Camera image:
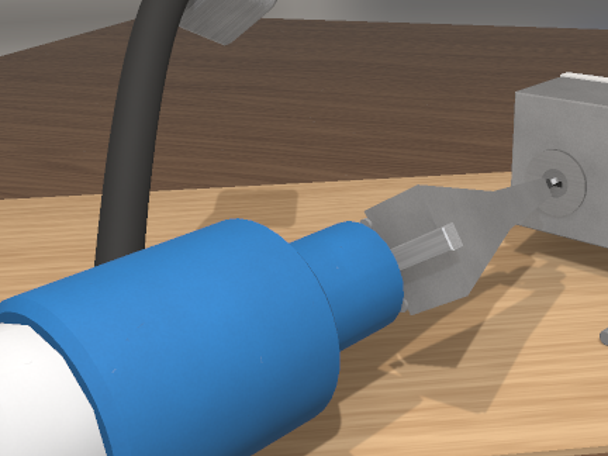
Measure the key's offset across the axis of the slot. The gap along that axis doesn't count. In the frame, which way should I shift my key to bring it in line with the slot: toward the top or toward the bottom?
bottom
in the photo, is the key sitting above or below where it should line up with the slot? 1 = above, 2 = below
1
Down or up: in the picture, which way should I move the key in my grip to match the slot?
down
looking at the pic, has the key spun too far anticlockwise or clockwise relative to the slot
anticlockwise
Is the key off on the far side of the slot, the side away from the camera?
No
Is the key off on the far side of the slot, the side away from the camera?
No
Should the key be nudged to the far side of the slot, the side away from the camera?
Yes
